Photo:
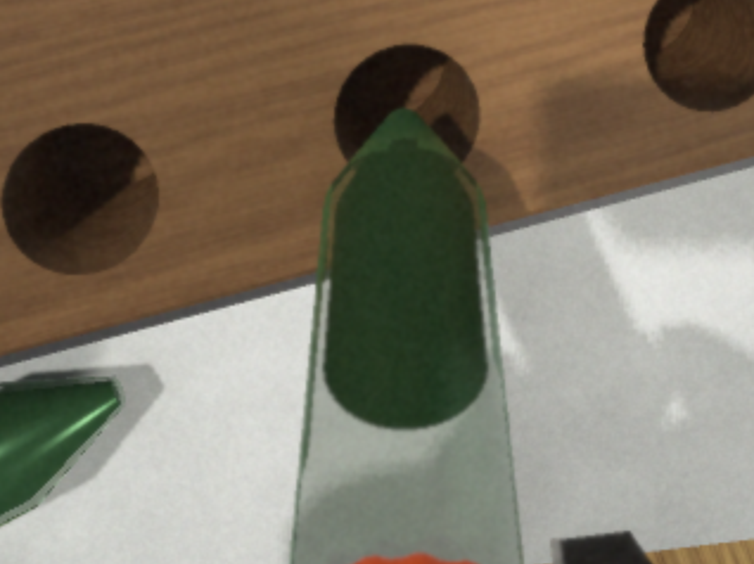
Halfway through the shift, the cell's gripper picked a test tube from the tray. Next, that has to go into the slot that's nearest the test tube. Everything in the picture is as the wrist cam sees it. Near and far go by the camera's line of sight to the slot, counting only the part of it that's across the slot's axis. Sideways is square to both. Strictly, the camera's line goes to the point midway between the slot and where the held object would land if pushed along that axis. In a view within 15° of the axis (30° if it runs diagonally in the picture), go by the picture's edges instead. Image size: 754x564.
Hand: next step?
Swing the test tube's tail end 12 degrees right and 16 degrees towards the camera, pivoting on its tip. Move the test tube 0.8 mm right. Then push it straight in.

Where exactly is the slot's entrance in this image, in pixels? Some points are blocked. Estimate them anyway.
(407, 117)

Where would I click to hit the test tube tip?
(404, 123)

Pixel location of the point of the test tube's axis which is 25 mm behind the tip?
(404, 239)

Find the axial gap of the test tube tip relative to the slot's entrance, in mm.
1.1

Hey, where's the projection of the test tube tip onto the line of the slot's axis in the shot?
(408, 119)

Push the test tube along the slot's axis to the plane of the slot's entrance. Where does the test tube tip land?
(403, 121)

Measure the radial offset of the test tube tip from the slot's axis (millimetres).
0.9
